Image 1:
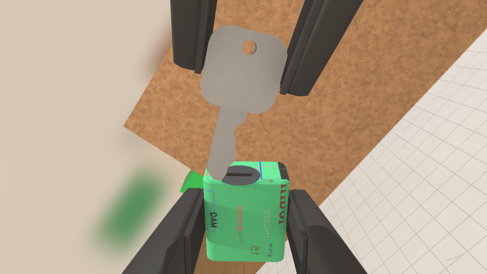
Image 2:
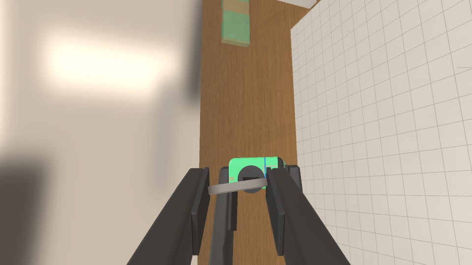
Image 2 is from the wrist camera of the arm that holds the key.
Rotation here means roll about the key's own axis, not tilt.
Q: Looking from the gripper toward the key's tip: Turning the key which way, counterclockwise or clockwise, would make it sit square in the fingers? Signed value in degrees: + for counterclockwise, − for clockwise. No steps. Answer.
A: -8.3
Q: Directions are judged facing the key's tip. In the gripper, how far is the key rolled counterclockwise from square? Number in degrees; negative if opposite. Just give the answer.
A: -8.3
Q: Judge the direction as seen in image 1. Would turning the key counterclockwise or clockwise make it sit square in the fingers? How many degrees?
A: clockwise, 8.3°
